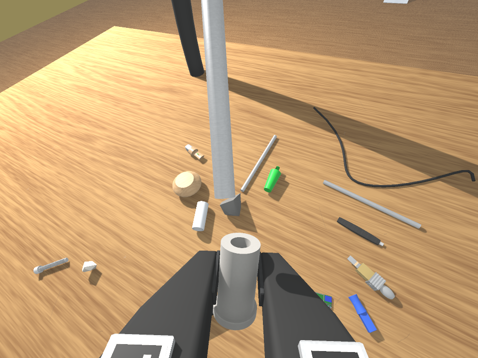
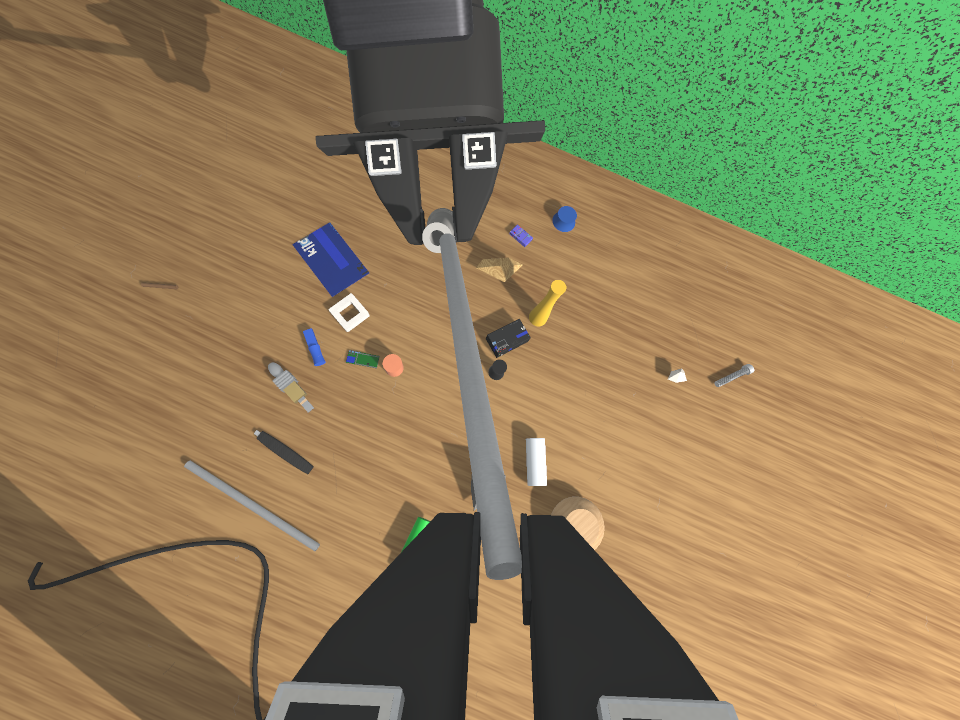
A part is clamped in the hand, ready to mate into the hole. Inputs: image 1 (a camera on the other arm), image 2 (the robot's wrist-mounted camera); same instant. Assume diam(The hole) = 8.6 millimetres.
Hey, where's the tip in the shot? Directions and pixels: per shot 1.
[225, 197]
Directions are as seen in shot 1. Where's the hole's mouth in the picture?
[240, 242]
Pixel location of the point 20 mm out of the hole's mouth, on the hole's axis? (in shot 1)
[244, 197]
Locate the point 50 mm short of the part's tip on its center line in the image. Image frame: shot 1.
[216, 64]
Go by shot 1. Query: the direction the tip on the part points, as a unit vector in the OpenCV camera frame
[0.06, 1.00, 0.04]
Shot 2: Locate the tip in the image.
[447, 240]
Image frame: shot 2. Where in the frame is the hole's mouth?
[437, 238]
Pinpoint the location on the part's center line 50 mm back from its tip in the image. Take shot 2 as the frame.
[456, 291]
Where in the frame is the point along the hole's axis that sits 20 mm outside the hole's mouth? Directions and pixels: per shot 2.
[433, 247]
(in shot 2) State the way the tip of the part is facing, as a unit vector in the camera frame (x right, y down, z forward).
[-0.13, -0.64, 0.76]
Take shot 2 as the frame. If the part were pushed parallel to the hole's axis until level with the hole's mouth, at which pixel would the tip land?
[450, 231]
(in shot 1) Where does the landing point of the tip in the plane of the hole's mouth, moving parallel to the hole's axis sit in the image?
[221, 244]
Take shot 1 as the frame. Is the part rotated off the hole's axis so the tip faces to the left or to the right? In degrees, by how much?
Right, 8°
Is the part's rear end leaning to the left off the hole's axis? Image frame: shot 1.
Yes
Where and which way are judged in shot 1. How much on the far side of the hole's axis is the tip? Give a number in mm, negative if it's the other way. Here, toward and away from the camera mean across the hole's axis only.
-3.0
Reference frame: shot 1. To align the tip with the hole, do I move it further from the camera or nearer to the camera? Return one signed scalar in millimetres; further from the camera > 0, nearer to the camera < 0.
3.0
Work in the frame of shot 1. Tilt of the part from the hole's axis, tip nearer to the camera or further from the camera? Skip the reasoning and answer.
Nearer
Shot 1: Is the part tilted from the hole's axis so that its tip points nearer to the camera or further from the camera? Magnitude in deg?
Nearer, 10°
